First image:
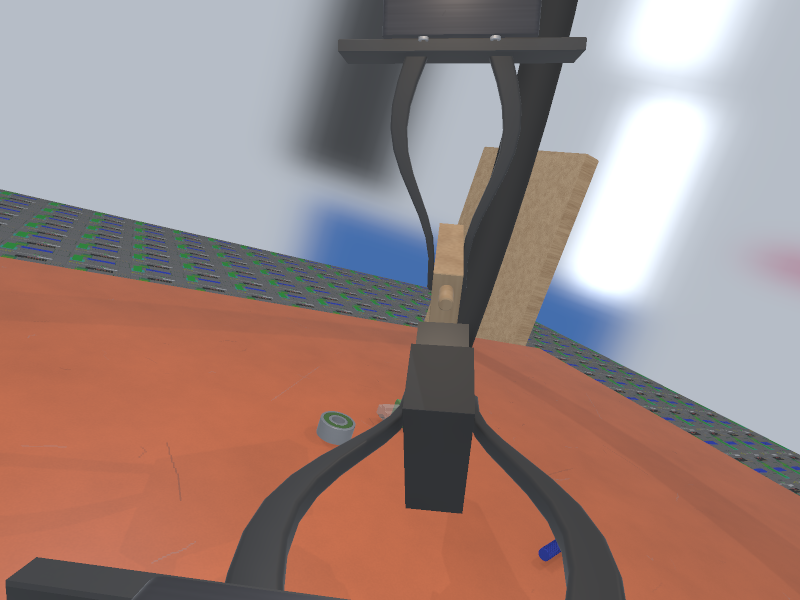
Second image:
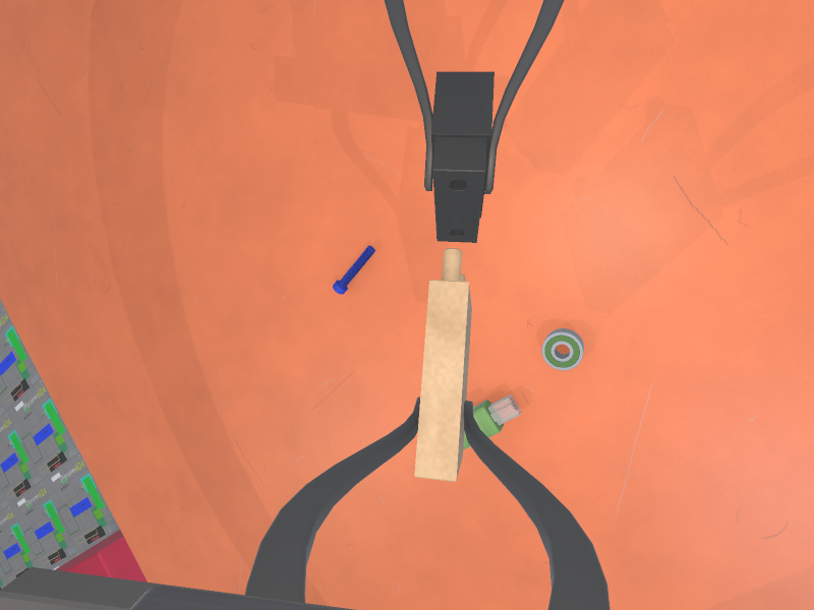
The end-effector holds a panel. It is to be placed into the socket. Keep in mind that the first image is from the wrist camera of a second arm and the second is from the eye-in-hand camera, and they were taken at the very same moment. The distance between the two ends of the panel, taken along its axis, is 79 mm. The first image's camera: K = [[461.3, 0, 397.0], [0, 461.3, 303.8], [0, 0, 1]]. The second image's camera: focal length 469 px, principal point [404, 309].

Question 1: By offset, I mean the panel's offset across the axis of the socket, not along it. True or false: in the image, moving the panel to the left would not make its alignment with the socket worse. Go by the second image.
True
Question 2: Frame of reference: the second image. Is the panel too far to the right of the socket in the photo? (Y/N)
Y
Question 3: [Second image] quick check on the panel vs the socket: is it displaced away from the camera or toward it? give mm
away from the camera, 2.5 mm
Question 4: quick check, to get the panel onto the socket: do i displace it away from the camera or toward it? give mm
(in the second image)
toward the camera, 2.5 mm
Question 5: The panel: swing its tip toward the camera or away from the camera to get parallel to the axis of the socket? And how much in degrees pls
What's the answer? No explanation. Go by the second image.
away, 9.0°
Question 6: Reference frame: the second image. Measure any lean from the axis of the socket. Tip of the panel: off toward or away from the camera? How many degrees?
Toward, 9.0°
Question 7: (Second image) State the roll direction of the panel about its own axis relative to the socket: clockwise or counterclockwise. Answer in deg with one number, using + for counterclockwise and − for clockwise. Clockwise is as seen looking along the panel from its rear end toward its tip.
3.1
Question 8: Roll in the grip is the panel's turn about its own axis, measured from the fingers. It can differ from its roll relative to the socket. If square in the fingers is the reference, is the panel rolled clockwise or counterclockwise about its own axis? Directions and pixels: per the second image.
counterclockwise
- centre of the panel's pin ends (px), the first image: [441, 341]
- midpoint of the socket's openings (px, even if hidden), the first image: [440, 374]
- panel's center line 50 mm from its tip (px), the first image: [445, 289]
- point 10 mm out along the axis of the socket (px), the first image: [441, 356]
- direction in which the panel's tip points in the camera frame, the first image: [-0.12, 0.49, -0.86]
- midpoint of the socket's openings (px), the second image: [457, 211]
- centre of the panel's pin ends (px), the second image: [455, 263]
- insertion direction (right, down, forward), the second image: [0.09, -0.95, 0.30]
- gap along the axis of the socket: 22.3 mm
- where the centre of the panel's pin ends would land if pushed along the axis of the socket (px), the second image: [459, 214]
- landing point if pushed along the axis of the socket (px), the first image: [439, 378]
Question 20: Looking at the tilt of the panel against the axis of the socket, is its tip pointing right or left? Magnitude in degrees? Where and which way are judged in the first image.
left, 0.4°
